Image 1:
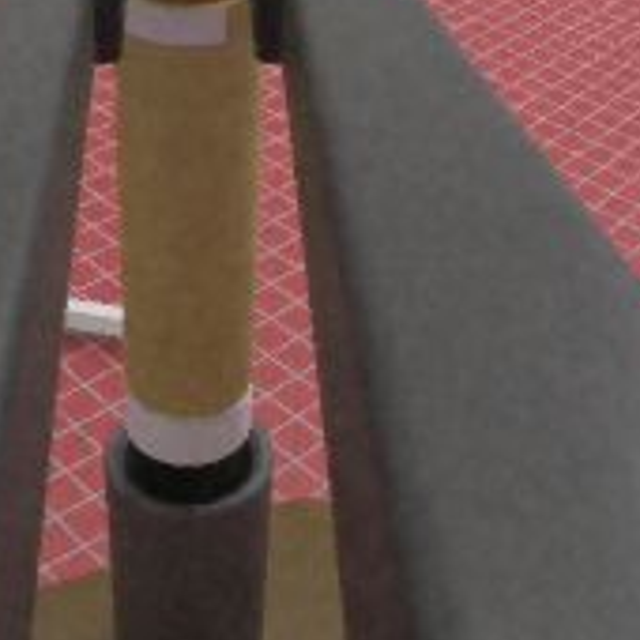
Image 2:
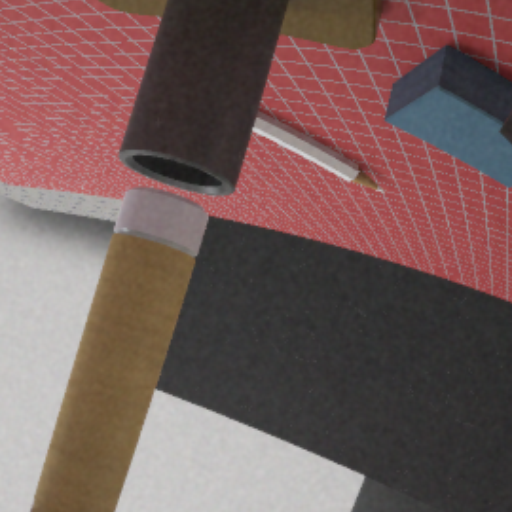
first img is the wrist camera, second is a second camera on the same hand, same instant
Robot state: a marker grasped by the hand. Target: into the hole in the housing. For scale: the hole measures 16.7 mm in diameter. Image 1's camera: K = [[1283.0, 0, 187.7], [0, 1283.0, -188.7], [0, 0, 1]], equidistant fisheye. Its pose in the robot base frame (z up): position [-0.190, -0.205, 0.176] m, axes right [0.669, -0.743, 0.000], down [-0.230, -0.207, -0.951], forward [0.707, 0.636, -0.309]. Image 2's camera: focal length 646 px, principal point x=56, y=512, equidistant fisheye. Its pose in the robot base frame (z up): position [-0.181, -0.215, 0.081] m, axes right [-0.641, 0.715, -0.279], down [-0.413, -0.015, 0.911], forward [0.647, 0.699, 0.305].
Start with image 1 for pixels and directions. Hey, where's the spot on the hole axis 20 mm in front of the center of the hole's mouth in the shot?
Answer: x=188, y=339
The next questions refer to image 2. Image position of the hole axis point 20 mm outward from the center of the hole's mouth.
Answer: x=144, y=277
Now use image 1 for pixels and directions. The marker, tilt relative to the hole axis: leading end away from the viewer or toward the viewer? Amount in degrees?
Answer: 0°
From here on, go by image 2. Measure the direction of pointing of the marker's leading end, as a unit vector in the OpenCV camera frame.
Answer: [0.28, -0.91, -0.30]
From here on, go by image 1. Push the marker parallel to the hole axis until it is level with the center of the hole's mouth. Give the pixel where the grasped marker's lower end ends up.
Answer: x=188, y=453
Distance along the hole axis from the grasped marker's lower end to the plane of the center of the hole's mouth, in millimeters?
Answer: 5.0 mm
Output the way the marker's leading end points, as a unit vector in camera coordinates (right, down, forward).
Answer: [0.00, 0.95, 0.31]
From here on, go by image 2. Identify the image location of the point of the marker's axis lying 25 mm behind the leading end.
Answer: x=128, y=330
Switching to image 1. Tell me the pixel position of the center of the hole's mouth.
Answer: x=188, y=452
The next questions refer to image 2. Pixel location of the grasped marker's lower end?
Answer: x=168, y=199
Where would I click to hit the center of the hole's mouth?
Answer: x=175, y=174
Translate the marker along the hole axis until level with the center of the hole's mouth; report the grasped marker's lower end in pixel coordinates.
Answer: x=176, y=174
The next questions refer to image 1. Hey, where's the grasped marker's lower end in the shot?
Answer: x=188, y=426
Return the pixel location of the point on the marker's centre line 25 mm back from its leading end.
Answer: x=188, y=276
